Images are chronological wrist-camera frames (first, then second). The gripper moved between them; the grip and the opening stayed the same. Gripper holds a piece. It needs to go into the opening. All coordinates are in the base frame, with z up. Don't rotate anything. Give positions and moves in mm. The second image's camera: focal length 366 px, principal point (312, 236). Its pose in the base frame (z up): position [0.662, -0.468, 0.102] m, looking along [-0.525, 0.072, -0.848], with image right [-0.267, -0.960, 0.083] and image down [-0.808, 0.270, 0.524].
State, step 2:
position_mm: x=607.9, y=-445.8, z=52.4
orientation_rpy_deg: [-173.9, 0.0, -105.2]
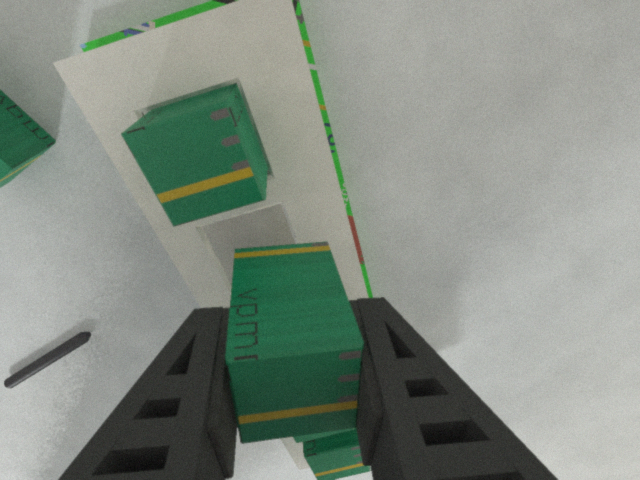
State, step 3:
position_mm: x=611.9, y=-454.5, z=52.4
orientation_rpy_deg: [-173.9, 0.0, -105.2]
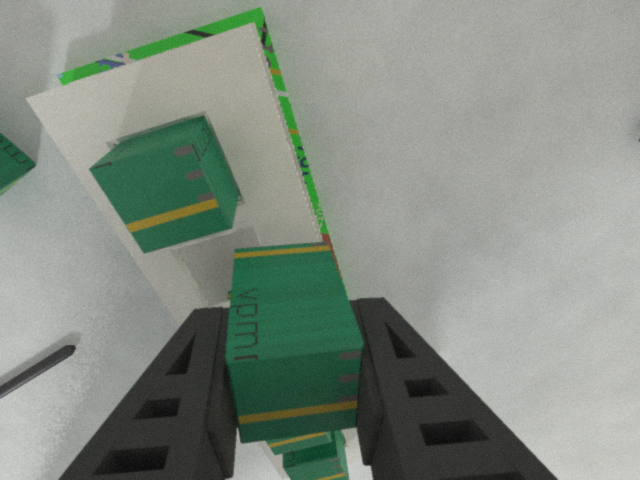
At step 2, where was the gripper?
x=607.9, y=-445.8, z=52.4

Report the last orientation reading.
[-173.9, 0.0, -105.2]
